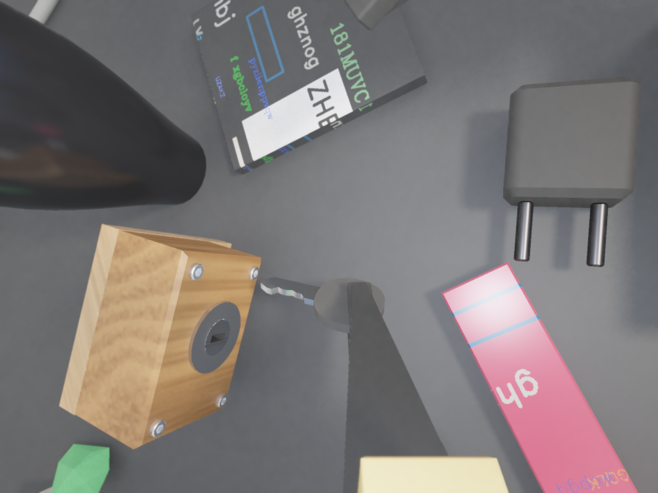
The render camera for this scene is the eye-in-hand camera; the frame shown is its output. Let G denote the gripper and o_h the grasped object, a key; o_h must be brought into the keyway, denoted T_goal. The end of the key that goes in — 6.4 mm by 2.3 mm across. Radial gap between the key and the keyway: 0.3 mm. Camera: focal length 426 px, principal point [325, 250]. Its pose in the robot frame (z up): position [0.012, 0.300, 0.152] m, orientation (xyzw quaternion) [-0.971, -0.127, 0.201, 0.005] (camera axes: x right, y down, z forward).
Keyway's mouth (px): [217, 337]
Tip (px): [262, 283]
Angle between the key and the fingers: 70 degrees
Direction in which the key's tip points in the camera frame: [-0.94, -0.19, 0.28]
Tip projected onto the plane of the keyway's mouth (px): [235, 274]
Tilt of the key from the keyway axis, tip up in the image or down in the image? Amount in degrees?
Down, 5 degrees
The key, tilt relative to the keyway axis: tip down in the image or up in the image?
Down
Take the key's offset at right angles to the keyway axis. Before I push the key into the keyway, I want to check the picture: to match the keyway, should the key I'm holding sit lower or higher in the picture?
lower
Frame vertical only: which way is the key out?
Toward the top
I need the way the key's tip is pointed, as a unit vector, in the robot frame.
[-0.99, -0.06, 0.12]
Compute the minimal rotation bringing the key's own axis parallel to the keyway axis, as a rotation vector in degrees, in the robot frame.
[0, -7, -4]
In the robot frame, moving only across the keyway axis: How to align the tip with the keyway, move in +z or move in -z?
+z
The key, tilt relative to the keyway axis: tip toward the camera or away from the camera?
Toward
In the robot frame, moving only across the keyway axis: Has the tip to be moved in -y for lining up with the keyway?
Yes
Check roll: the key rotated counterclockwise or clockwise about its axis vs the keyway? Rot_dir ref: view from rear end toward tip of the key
Counterclockwise
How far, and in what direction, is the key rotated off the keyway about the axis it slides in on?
35 degrees counterclockwise
